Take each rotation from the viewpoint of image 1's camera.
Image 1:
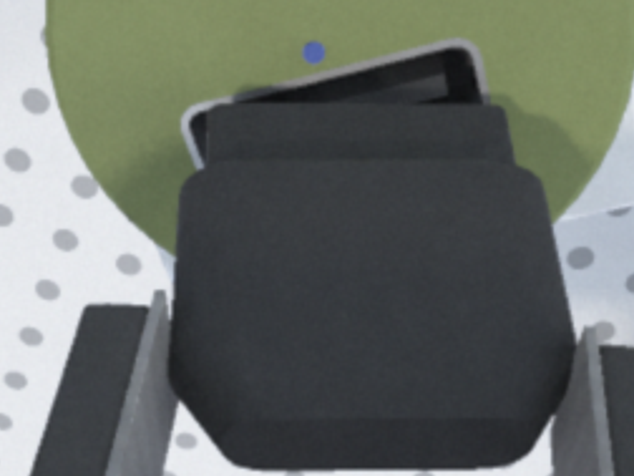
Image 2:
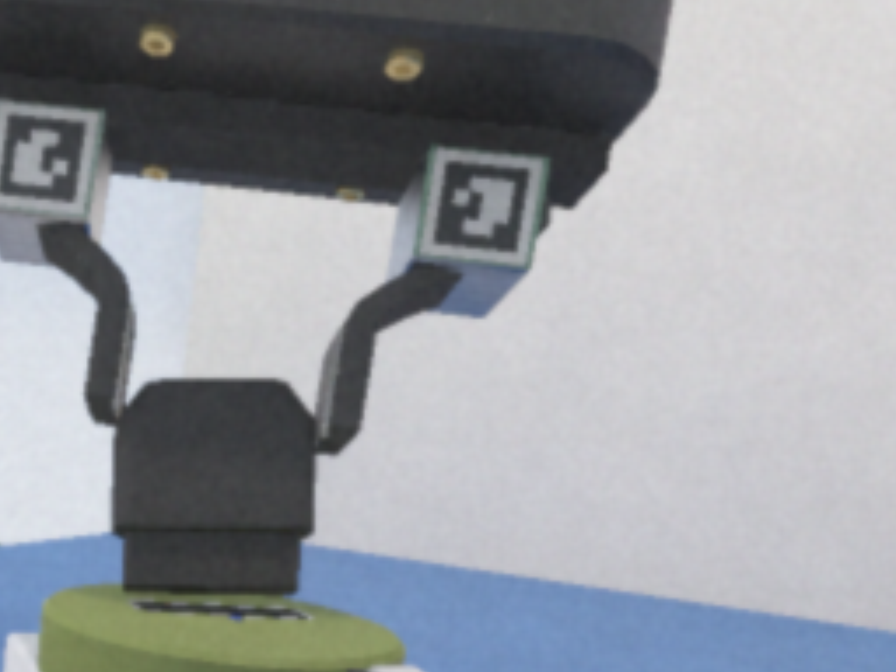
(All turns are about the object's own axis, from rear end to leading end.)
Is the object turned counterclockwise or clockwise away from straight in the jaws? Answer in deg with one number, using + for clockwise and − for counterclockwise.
1.5
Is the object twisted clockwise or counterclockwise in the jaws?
Clockwise
